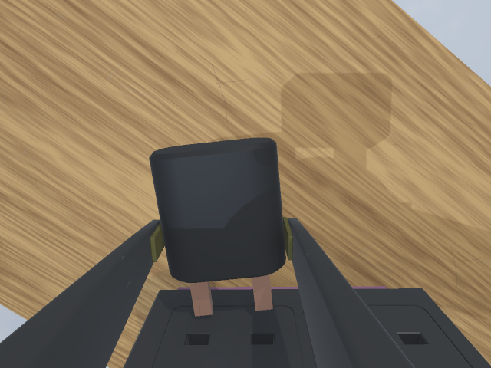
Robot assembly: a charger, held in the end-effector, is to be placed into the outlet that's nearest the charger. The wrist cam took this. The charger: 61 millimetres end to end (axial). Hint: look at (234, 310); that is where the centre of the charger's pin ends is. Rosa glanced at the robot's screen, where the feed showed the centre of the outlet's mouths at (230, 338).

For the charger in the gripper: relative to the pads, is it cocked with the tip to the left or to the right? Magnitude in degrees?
5.2° right
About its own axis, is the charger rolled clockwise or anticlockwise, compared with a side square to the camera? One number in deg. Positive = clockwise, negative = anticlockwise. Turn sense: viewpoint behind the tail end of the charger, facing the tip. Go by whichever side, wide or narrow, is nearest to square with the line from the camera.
6.4
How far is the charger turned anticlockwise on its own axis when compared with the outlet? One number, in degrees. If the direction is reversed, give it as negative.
0.9
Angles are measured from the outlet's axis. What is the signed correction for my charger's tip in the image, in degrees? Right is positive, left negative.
-5.2°
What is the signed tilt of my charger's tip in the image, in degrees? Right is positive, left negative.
5.2°
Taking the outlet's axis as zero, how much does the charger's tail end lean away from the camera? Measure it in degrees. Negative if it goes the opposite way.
0.5
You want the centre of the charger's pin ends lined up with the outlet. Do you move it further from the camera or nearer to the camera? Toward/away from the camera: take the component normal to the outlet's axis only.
Nearer
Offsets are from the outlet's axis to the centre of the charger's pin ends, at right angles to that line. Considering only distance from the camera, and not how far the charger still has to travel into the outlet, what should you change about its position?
Move it closer to the camera
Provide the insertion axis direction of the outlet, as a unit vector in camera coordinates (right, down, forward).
[0.02, 0.97, 0.25]
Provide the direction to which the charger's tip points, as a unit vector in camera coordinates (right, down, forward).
[0.11, 0.96, 0.25]
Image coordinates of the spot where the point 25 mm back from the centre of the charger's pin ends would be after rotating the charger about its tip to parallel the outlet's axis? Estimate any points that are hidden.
(232, 247)
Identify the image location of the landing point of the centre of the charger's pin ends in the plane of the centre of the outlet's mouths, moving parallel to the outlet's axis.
(234, 317)
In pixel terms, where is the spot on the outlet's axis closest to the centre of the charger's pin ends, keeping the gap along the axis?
(229, 330)
